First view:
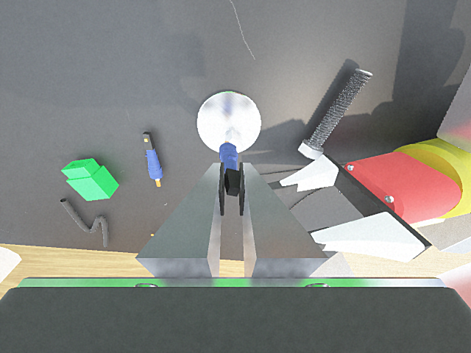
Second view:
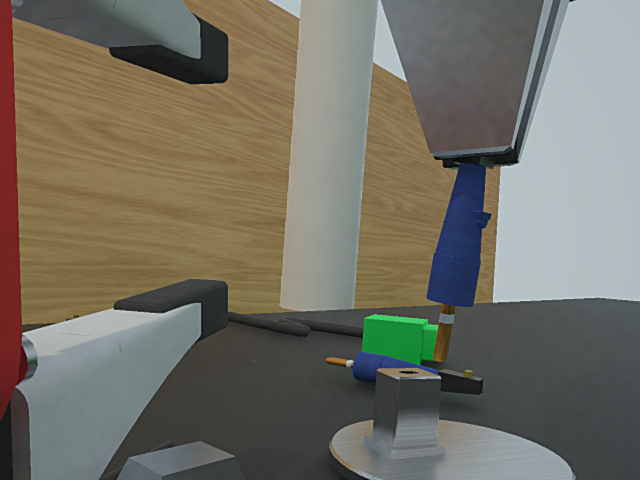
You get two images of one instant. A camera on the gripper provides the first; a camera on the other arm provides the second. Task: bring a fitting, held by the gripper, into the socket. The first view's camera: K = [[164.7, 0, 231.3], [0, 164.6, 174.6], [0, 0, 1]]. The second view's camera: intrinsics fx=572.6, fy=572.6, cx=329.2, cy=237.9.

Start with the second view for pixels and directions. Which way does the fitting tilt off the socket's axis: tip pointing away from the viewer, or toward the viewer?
Away
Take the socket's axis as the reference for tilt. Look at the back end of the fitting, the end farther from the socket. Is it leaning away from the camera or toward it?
Toward it
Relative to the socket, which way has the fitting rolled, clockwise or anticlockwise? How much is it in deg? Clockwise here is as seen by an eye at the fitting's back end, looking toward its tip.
Anticlockwise, 24 degrees
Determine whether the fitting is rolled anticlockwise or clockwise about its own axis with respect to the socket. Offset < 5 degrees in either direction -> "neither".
Anticlockwise
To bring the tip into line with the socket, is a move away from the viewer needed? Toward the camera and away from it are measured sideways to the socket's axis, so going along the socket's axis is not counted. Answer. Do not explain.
No
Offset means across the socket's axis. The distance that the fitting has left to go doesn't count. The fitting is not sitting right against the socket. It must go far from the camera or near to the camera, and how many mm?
Near to the camera, by 4 mm.
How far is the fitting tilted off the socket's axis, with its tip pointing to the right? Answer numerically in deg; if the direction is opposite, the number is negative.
-6
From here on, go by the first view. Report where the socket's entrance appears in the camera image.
(233, 146)
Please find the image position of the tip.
(226, 142)
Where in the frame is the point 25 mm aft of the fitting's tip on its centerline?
(228, 156)
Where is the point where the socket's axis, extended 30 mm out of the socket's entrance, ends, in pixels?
(235, 169)
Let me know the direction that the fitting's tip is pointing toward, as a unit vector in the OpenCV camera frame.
[-0.08, -0.54, 0.84]
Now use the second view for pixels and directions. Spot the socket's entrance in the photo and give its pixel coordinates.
(408, 372)
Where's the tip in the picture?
(439, 360)
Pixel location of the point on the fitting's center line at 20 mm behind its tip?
(453, 277)
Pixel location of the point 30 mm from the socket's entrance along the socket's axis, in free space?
(417, 243)
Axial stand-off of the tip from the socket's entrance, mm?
3 mm
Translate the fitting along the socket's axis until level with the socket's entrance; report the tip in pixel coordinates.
(438, 372)
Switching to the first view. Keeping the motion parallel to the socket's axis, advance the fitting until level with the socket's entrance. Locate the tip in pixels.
(226, 140)
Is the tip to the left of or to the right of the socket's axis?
Left
